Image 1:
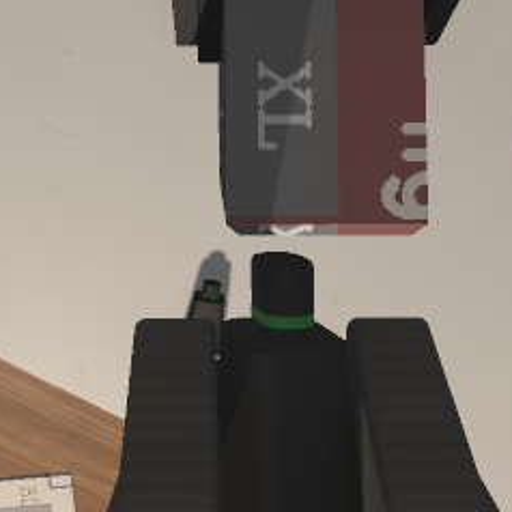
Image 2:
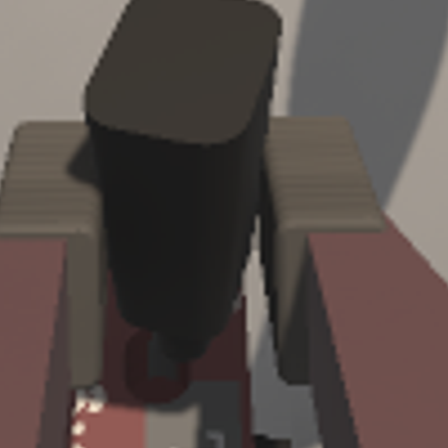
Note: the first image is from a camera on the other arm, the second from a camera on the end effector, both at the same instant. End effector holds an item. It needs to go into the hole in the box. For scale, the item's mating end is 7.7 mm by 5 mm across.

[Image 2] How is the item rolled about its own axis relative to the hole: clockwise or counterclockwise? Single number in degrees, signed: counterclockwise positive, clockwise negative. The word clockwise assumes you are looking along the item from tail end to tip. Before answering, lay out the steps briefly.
Across its tip, its midline runs from [158, 323] to [213, 335]
Matched to the hole, that would run from [157, 329] to [214, 329]
So it's rolled about 17° clockwise
Answer: -17
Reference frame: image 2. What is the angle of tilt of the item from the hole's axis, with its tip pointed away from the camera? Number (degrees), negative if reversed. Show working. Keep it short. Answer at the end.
Tip at [186, 329]
30 mm back along its center line: [185, 69]
If it were straight, that would be at [184, 67]
The difference has a component of 1.6 px closer to the camera
At about 8.48 px/mm, that's 1.6 / 8.48 = 0.2 mm
Its tail end leans asin(0.2 / 30) = 0° that way
Answer: 0
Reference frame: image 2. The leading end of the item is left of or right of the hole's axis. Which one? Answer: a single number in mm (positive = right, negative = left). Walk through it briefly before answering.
Tip at [186, 329], hole at [157, 364]
Gap along the axis ≈ 4.5 mm
Pushed straight in, it lands at [186, 363]
Its miss has a component of 29.5 px right
Scale that way ≈ 11.2 px/mm
Offset = 29.5 / 11.2 = 2.6 mm
Answer: 2.6
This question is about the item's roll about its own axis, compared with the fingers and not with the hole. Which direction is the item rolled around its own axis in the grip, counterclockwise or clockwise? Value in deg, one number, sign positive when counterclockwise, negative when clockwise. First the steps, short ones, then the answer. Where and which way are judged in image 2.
Across its tip, its midline runs from [158, 323] to [213, 335]
Square in the fingers, that would run from [157, 329] to [214, 328]
So it's rolled about 17° clockwise
Answer: -17
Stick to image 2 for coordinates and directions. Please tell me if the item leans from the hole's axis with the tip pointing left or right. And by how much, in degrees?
0 deg
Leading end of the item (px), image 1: [281, 258]
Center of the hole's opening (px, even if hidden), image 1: [308, 211]
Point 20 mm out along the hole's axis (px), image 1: [311, 425]
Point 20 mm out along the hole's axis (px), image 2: [153, 203]
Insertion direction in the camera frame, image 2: [0.01, 0.84, 0.55]
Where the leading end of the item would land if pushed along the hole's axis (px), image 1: [281, 211]
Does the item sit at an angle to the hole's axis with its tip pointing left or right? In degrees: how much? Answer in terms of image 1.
0 deg
